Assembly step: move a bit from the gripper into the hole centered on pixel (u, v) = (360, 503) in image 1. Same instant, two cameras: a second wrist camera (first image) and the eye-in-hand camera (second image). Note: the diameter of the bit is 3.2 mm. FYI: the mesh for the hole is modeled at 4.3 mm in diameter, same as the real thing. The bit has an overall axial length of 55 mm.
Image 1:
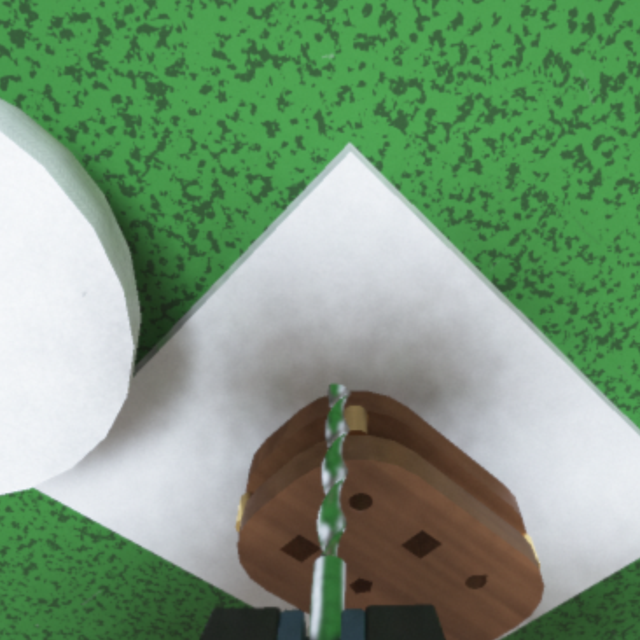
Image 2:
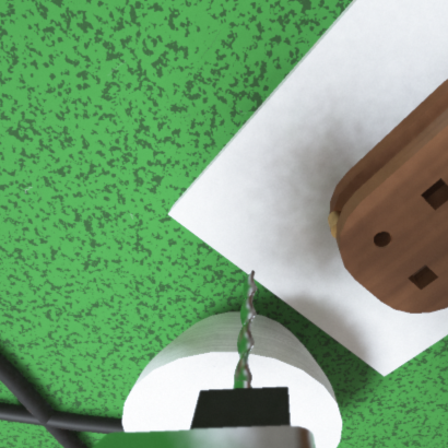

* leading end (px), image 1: (339, 388)
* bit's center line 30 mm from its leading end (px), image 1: (330, 559)
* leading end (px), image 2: (251, 275)
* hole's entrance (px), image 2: (382, 240)
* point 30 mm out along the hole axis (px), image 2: (422, 321)
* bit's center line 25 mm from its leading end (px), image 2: (244, 359)
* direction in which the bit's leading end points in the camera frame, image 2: [0.00, -0.52, 0.85]
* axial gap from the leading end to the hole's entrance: 8.9 mm
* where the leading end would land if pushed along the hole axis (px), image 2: (253, 255)
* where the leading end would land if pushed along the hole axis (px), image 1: (339, 355)
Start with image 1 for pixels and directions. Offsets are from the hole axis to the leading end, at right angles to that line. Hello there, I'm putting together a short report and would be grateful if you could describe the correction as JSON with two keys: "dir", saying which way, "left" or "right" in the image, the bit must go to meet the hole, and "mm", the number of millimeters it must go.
{"dir": "right", "mm": 2.8}
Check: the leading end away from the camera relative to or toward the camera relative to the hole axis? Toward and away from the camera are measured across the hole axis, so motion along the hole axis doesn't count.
toward
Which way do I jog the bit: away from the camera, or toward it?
away
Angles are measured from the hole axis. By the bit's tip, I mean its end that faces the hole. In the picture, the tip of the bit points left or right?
right
